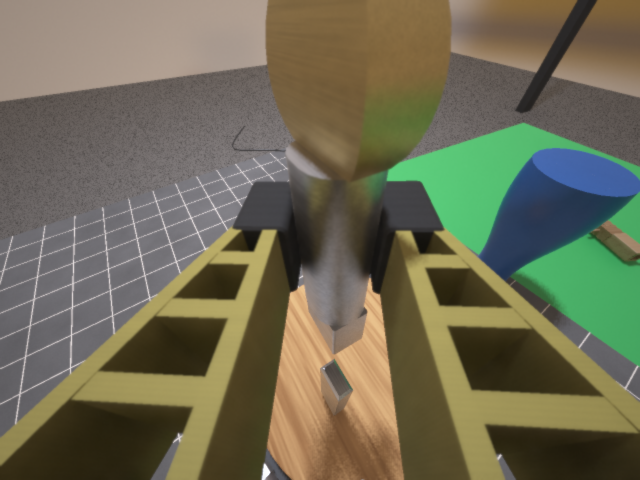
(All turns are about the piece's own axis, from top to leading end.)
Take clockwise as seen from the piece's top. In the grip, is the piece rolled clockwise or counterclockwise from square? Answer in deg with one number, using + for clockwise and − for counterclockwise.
-32

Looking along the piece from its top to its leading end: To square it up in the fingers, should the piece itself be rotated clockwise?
Yes

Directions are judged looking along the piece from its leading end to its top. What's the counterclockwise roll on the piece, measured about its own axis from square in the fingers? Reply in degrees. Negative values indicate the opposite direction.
-32

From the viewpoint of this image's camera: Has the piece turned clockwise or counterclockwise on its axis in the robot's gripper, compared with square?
Counterclockwise
